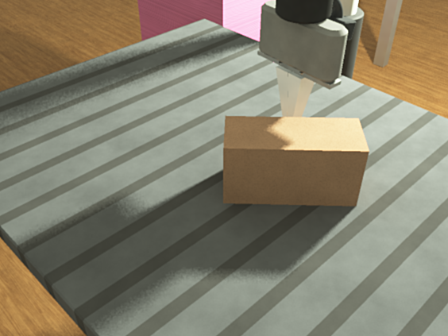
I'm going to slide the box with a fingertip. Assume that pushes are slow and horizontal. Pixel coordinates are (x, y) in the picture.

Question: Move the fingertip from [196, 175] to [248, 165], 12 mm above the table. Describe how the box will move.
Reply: It slides, and turns clockwise by about 15° (seen from above).
